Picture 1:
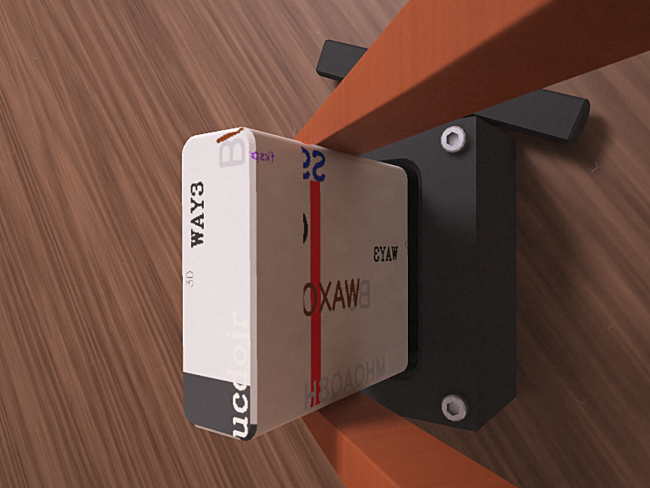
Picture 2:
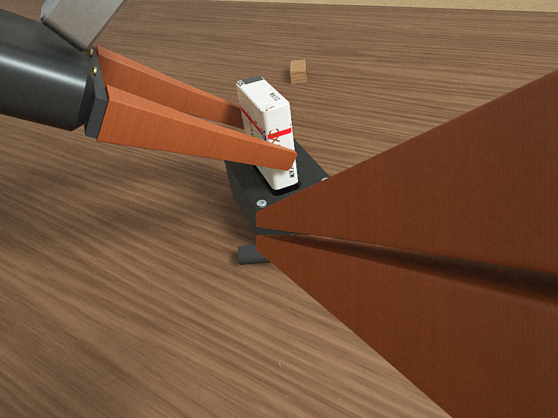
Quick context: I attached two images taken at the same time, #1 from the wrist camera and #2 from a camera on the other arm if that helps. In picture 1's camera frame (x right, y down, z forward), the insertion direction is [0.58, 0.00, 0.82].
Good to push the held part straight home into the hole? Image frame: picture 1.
Yes. It's lined up and straight, so slide it straight in.
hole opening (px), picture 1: x=381, y=268
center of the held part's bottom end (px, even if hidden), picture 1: x=377, y=269
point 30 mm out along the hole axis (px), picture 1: x=320, y=273
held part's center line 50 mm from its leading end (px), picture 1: x=256, y=279
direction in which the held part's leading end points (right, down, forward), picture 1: [0.58, -0.01, 0.81]
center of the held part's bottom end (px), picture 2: x=272, y=168
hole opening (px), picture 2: x=272, y=171
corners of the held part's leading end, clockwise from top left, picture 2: x=249, y=155, x=270, y=148, x=298, y=183, x=274, y=190
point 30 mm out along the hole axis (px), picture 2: x=267, y=136
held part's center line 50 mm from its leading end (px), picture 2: x=263, y=107
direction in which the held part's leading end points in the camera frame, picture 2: [0.12, 0.77, 0.62]
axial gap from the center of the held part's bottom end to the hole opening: 3 mm
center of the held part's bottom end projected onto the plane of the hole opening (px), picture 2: x=272, y=171
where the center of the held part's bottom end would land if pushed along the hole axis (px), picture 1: x=381, y=268
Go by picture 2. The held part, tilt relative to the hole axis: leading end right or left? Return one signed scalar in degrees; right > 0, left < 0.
0
